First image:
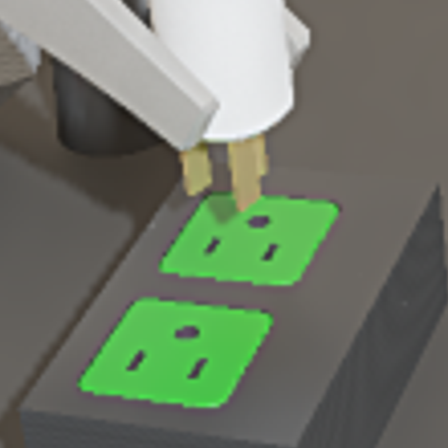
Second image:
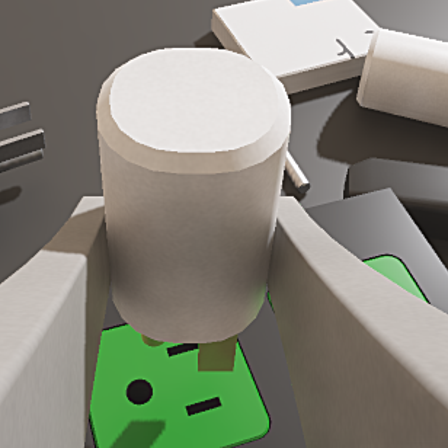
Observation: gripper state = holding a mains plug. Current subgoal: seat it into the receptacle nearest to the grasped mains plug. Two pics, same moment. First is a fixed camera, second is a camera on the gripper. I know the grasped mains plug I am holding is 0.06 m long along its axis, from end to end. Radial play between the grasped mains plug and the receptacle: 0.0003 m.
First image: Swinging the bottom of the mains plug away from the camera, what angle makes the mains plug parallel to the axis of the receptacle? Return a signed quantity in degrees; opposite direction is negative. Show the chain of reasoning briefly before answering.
If it were straight, the mains plug would be seen about 60° from end-on
It's seen about 60° from end-on
Its top leans 60 - 60 = 0°
Final answer: 0

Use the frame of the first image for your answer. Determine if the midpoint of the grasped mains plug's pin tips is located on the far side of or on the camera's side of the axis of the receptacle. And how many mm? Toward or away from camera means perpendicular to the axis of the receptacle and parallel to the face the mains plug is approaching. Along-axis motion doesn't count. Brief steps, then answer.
The first image: bottom at (239, 185), receptacle at (249, 236)
The second image: bottom at (186, 336), receptacle at (168, 383)
Let g be the gap along the axis, d the offset away from the first image's camera, and s the offset to the right in the first image
s ≈ -0.8 mm
In the first image it looks 10.4 mm out along the axis: 0.85 g + 0.52 d = 10.4
In the second image it looks 8.1 mm out along the axis: 0.46 g - 0.58 d + 0.68 s = 8.1
Solving: g = 14.4 mm, d = -3.5 mm
Final answer: 3.5 mm to the camera's side

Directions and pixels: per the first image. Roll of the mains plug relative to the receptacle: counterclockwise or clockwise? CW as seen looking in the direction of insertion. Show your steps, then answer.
Across its bottom, its midline runs from (211, 177) to (267, 194)
Matched to the receptacle, that would run from (206, 182) to (271, 188)
So it's rolled about 17° clockwise
Final answer: clockwise
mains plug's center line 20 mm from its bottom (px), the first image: (228, 100)
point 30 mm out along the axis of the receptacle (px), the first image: (233, 110)
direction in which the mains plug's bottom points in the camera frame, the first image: [0.16, 0.88, 0.45]
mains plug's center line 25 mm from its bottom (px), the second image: (188, 254)
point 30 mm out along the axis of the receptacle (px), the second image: (168, 296)
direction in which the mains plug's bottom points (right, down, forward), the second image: [-0.01, 0.74, 0.67]
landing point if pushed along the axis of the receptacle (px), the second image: (184, 375)
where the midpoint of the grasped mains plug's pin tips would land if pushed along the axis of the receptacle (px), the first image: (246, 245)
